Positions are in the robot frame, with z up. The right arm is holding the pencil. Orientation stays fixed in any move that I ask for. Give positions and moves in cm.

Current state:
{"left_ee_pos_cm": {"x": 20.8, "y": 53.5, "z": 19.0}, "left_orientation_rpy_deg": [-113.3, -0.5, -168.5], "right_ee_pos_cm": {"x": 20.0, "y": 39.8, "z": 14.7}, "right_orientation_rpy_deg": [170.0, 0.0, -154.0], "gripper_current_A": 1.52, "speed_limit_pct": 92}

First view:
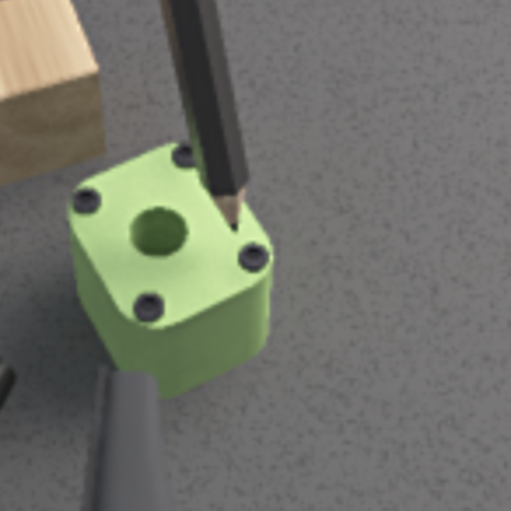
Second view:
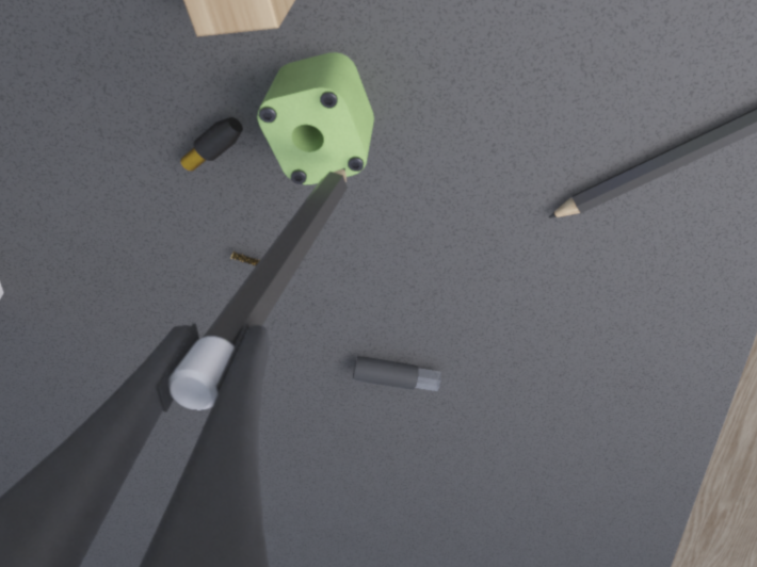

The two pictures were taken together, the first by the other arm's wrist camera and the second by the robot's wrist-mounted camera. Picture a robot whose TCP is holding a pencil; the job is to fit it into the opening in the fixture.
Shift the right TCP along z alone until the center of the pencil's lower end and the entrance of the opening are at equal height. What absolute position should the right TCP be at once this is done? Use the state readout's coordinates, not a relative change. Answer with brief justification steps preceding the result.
Now at {"x": 20.0, "y": 39.8, "z": 14.7}
Move by {"x": 0.0, "y": 0.0, "z": -0.9}
x: 20.0 + 0.0 = 20.0
y: 39.8 + 0.0 = 39.8
z: 14.7 - 0.9 = 13.8
Answer: {"x": 20.0, "y": 39.8, "z": 13.8}
